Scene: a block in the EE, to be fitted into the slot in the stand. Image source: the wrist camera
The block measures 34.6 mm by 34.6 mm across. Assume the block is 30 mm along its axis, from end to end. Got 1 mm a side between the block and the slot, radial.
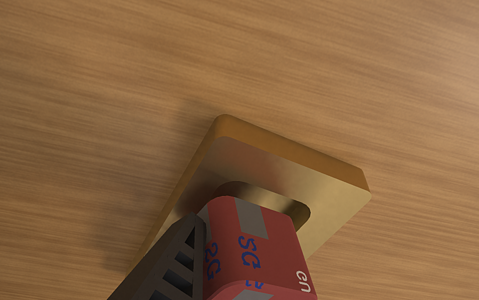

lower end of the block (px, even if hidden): [231, 234]
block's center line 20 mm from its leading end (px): [241, 286]
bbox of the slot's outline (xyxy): [183, 175, 319, 262]
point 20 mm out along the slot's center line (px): [250, 272]
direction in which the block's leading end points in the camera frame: [-0.17, -0.67, 0.72]
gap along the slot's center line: 6.2 mm
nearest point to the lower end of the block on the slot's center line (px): [249, 237]
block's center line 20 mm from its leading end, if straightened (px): [230, 286]
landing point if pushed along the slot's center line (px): [231, 220]
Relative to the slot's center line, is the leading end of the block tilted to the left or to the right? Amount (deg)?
left, 9°
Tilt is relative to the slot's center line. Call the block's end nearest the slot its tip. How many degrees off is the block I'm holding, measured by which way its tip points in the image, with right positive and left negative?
-9°
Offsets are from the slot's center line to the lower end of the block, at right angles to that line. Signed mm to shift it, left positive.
-6.4 mm
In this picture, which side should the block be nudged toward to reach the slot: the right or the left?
It should be nudged toward the right.
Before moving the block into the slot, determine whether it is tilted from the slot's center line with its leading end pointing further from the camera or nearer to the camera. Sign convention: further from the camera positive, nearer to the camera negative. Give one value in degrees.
-3
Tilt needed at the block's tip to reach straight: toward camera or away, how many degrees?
Away, 3°
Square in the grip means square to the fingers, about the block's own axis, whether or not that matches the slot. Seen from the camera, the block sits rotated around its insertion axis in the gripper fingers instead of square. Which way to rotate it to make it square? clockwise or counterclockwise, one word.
clockwise
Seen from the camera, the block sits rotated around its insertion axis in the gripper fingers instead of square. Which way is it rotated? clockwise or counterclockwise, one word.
counterclockwise
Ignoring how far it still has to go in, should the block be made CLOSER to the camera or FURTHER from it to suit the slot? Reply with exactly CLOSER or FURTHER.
FURTHER
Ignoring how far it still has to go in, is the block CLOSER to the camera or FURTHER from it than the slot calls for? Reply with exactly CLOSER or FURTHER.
CLOSER
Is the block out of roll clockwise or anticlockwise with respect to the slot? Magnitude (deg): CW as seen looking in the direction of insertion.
clockwise, 8°
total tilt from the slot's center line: 9°
